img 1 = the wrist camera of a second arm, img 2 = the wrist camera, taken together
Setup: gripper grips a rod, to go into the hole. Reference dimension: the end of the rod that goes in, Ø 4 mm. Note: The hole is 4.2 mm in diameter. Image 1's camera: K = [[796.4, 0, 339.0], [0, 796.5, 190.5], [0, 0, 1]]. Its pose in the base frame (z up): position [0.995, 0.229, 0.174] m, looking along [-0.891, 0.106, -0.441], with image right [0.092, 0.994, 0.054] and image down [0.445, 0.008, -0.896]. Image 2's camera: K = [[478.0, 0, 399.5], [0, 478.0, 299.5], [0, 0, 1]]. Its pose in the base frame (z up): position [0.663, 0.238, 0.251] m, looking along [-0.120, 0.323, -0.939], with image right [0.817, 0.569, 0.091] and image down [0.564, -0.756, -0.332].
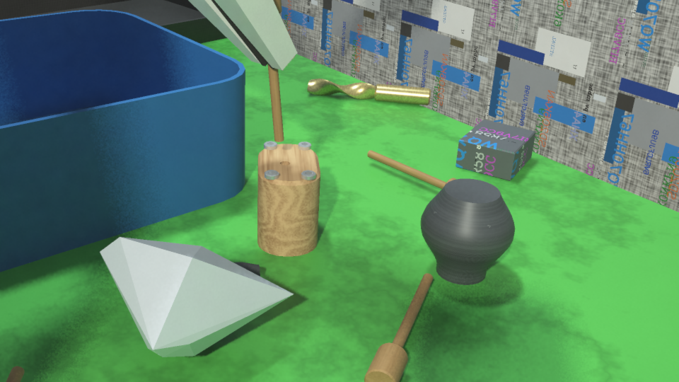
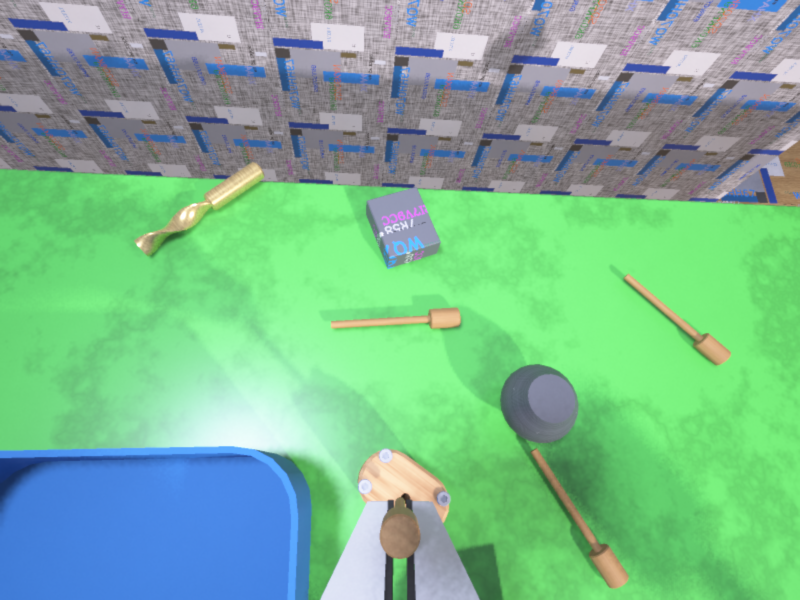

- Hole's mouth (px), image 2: (405, 498)
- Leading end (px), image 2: (399, 502)
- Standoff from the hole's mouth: 9.6 mm
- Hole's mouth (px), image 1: (285, 163)
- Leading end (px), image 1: (279, 140)

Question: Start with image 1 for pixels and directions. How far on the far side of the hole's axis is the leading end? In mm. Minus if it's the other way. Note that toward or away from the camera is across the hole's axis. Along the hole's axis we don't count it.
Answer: +2.0

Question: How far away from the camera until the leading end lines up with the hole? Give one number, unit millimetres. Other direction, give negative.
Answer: -2.0
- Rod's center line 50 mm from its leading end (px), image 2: (399, 524)
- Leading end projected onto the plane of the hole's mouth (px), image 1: (278, 161)

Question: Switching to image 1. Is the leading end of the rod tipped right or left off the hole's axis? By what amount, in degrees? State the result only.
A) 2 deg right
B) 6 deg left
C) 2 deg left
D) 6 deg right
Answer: D

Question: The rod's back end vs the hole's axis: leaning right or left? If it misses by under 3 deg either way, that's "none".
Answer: Left
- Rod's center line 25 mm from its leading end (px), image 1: (274, 82)
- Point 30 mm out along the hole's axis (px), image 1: (286, 95)
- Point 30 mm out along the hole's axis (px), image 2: (413, 503)
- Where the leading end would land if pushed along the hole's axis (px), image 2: (397, 501)

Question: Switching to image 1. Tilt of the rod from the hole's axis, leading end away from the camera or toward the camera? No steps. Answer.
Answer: Toward

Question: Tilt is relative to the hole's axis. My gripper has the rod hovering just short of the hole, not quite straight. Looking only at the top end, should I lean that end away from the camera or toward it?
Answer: Toward the camera.
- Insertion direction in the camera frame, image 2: [-0.09, 0.33, 0.94]
